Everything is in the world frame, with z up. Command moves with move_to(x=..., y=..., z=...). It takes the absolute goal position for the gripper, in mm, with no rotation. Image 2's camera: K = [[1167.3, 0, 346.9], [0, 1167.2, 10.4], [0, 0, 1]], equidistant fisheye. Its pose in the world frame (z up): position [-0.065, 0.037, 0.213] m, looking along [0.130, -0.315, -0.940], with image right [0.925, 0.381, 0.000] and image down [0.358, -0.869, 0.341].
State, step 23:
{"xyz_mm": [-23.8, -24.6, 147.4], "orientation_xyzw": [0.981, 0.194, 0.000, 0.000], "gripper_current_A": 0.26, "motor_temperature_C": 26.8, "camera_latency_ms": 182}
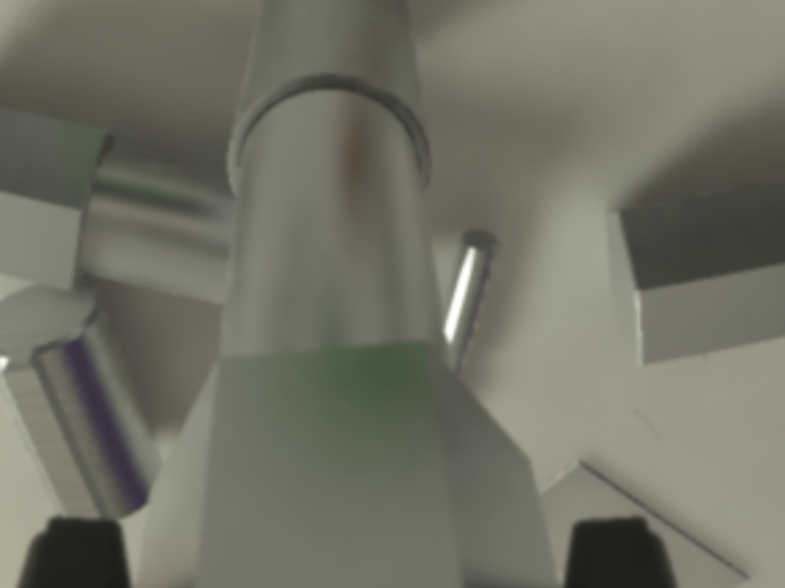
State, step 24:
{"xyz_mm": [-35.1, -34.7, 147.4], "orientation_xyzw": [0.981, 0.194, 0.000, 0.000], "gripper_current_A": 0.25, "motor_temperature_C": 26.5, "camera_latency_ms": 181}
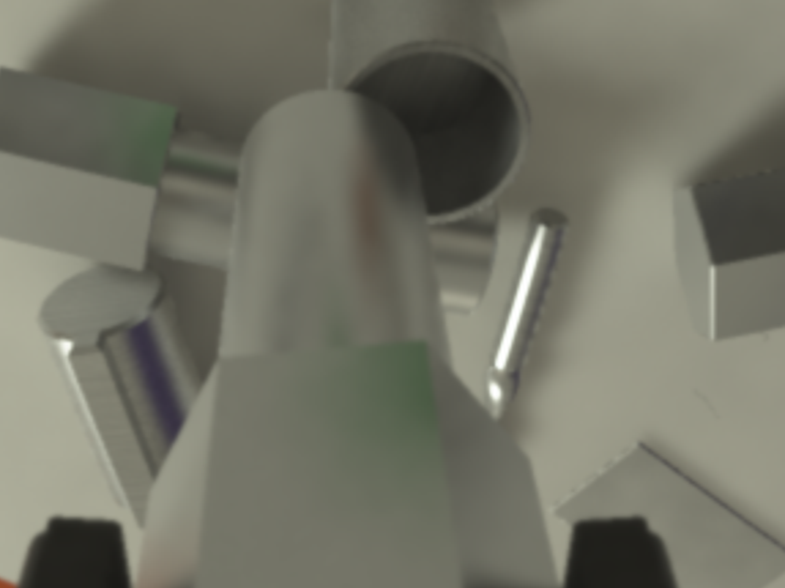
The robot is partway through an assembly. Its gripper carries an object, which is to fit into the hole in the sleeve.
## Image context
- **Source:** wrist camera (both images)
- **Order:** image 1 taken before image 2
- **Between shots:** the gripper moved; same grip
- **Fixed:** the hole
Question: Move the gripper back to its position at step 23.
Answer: move_to(x=-23.8, y=-24.6, z=147.4)
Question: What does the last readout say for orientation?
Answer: [0.981, 0.194, 0.000, 0.000]
